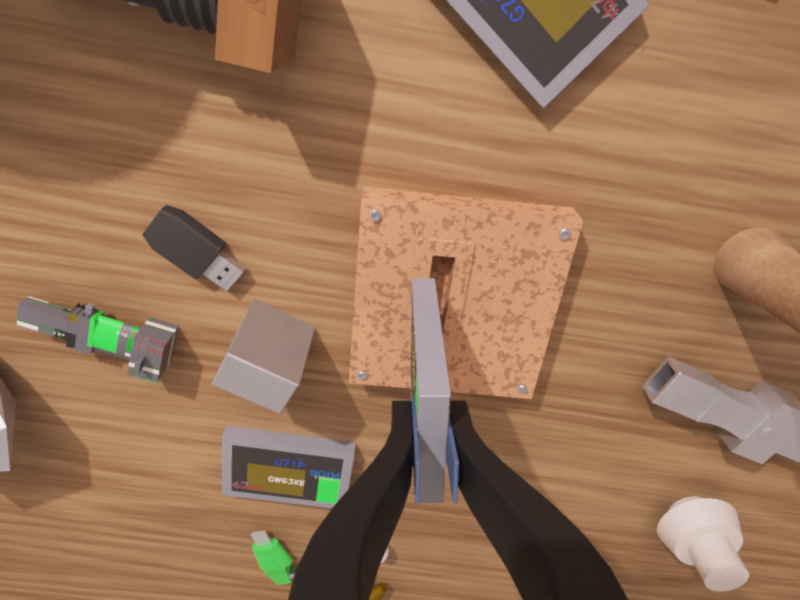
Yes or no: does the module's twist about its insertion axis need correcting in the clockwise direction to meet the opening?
Yes

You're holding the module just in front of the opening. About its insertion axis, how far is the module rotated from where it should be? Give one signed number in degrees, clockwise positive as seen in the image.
-6°

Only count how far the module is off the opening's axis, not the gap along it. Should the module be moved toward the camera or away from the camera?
toward the camera

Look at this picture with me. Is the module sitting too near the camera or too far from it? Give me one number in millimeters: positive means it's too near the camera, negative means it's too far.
-3.4 mm

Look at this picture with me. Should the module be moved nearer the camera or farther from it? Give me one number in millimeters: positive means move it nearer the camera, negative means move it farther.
+3.4 mm

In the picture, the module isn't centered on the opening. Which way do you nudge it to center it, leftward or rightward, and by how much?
Rightward, 6.4 mm

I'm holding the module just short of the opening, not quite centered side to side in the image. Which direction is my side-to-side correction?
Rightward.

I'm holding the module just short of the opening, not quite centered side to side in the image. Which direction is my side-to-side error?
Leftward.
